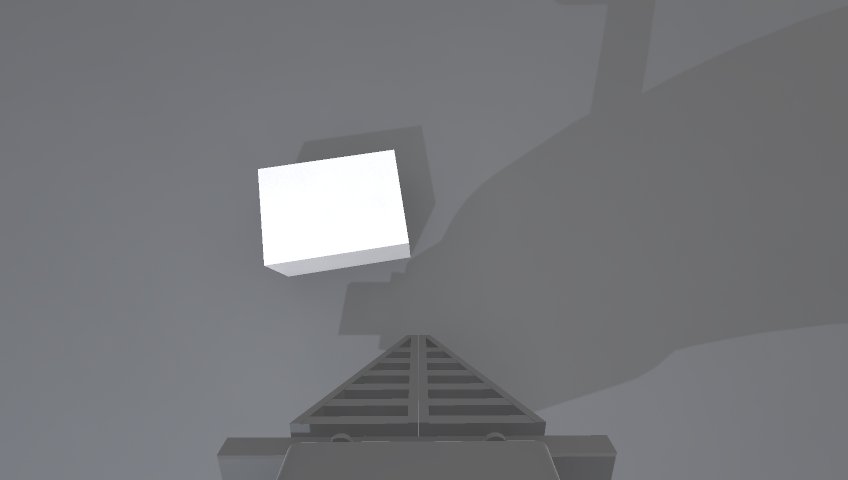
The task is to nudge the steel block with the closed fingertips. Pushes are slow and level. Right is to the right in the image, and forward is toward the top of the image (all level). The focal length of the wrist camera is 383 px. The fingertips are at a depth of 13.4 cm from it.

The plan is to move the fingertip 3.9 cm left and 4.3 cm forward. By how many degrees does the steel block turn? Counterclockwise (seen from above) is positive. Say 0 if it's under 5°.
-25

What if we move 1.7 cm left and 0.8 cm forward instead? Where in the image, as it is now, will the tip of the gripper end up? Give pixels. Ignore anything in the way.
[371, 329]
